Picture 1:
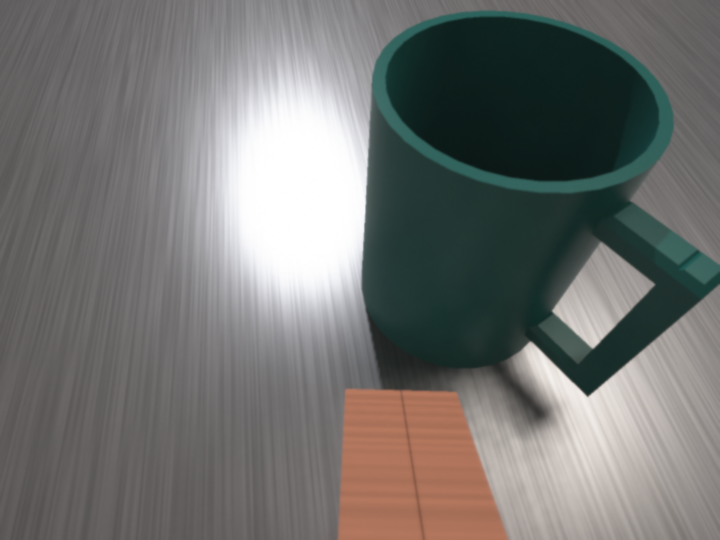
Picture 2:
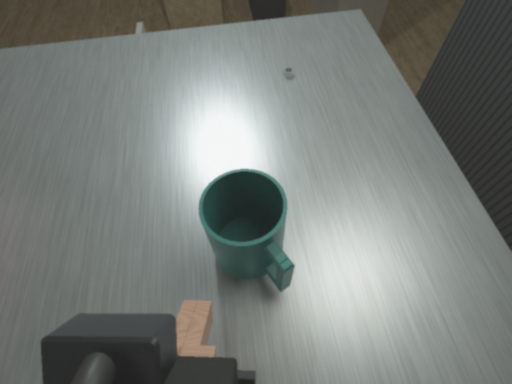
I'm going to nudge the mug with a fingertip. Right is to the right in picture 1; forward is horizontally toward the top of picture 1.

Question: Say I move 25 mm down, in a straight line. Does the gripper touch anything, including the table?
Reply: No
